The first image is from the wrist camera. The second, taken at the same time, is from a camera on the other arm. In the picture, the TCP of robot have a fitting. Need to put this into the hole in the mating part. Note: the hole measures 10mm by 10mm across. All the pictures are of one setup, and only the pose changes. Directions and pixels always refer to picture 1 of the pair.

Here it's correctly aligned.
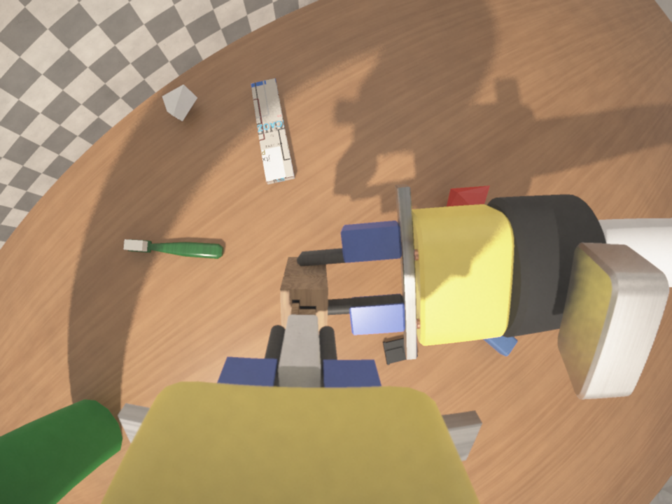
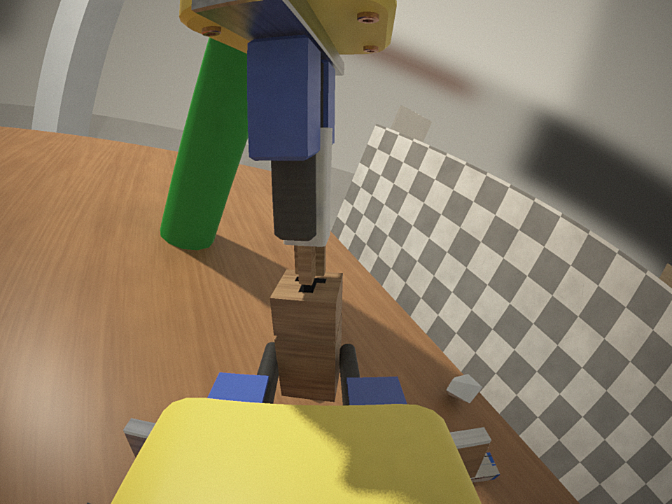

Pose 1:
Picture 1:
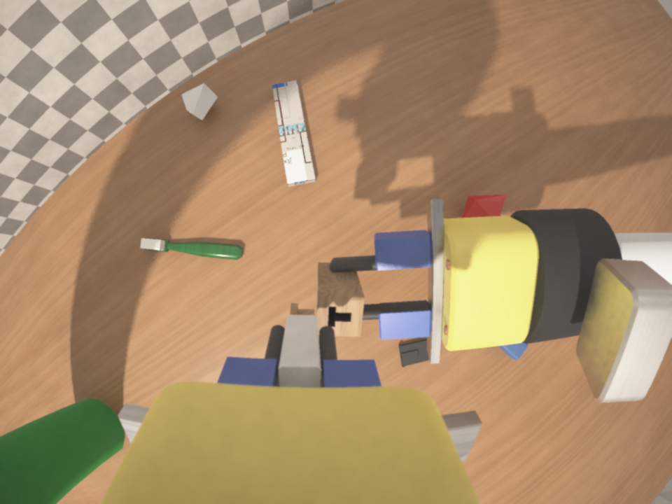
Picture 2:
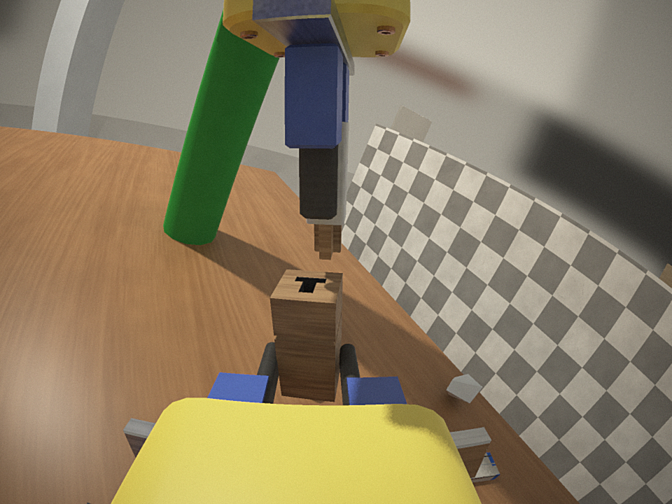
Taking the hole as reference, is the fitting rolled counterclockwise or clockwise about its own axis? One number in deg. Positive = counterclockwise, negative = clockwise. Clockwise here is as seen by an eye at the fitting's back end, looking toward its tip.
1
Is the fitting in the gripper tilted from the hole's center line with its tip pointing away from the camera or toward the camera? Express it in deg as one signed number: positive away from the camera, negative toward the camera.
0
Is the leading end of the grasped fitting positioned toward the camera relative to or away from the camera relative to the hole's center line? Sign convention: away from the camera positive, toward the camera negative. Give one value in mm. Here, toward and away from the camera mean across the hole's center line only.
-4.5
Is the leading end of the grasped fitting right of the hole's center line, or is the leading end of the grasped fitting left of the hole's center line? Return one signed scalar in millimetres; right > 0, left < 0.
-15.9

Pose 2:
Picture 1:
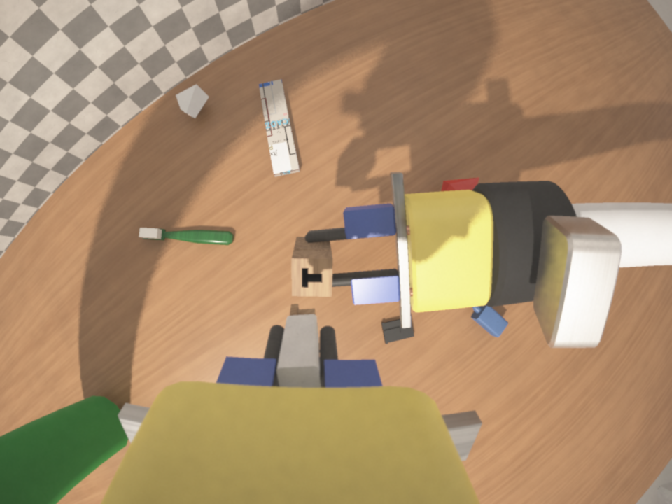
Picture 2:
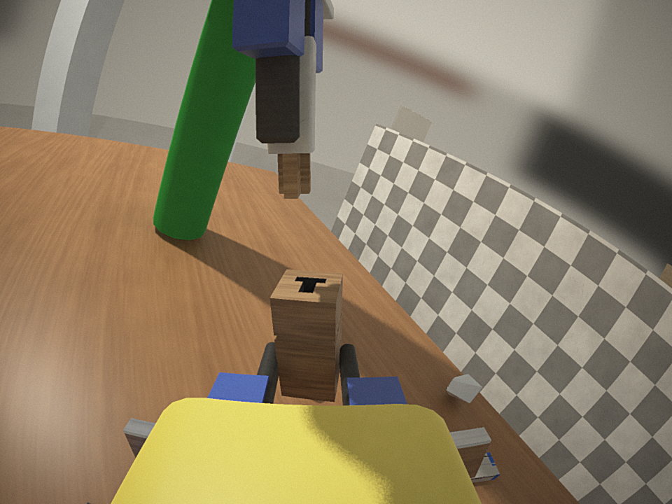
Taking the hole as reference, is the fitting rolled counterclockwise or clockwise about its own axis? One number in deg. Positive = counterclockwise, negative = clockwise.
5
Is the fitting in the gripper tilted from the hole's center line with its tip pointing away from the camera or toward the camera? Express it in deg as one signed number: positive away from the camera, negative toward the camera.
0
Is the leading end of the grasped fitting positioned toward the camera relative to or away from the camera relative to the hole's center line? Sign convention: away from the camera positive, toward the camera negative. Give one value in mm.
4.9
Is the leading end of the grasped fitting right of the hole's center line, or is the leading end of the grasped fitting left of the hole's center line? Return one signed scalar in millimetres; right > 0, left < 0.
-2.9

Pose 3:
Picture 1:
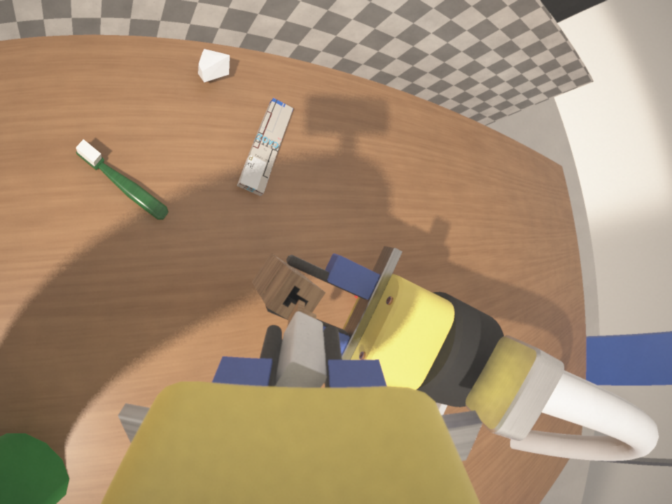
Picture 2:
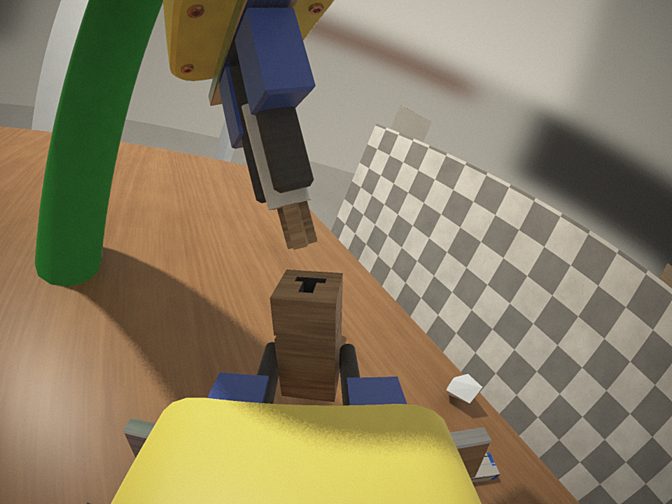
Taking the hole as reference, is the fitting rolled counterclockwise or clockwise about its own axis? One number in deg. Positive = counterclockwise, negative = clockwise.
9
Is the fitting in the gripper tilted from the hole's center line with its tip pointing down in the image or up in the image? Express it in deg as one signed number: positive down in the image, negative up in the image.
-6
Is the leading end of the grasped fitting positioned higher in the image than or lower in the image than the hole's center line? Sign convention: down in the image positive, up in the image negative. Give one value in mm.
1.4
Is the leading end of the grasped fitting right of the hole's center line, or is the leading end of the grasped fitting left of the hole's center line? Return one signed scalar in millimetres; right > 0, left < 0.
-1.2

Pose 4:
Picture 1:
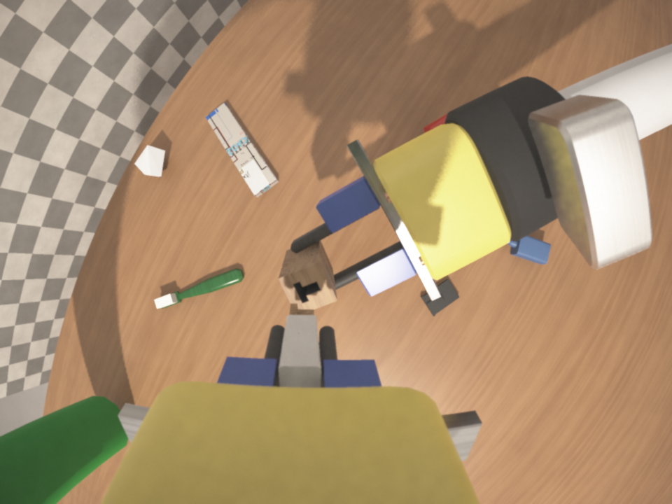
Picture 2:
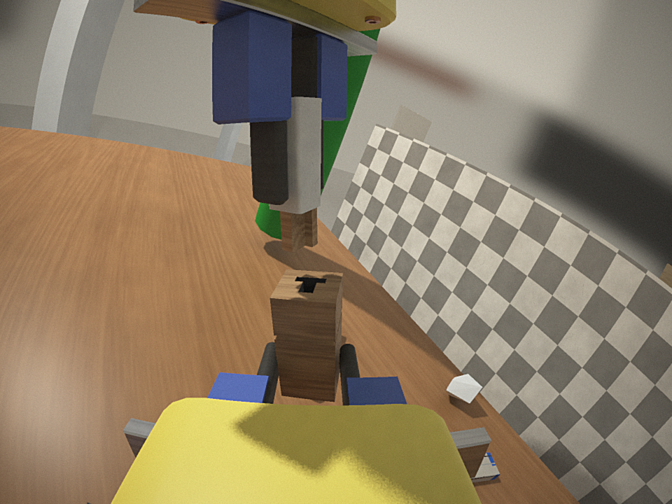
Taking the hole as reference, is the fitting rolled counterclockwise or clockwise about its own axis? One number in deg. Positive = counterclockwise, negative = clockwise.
-24
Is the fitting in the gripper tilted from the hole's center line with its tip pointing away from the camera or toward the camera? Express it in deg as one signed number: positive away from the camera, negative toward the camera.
0
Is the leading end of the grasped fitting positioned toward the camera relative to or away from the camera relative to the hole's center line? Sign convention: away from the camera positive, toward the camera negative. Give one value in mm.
6.0
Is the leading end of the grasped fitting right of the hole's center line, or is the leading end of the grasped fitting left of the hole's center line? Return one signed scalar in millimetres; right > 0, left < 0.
-1.9
